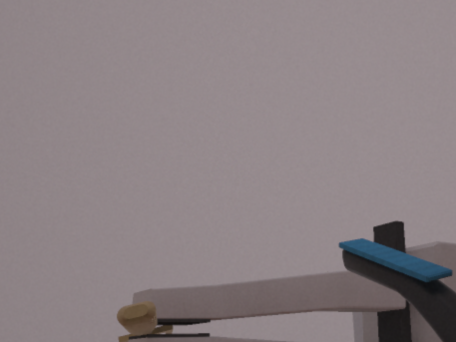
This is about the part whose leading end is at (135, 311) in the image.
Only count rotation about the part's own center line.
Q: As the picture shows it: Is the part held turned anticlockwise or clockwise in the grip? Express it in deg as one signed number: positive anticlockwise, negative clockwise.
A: 12
